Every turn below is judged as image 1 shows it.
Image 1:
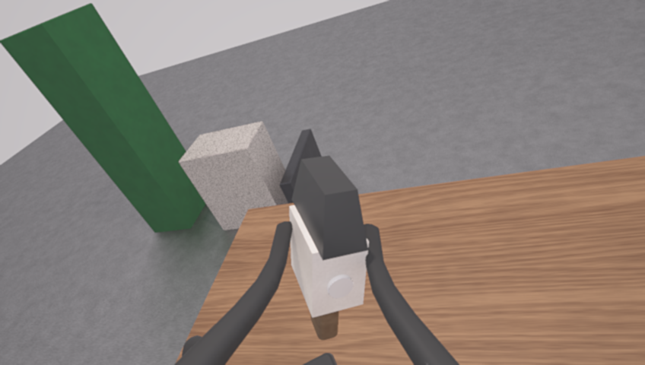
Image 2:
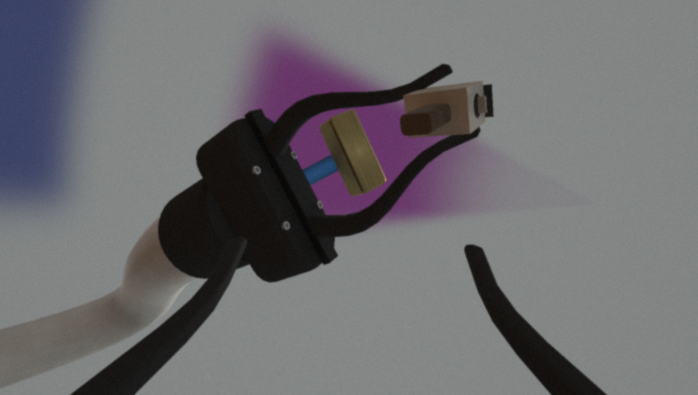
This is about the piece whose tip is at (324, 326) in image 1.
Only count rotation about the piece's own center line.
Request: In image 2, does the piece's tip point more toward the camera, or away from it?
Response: toward

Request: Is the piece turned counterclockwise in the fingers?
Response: yes
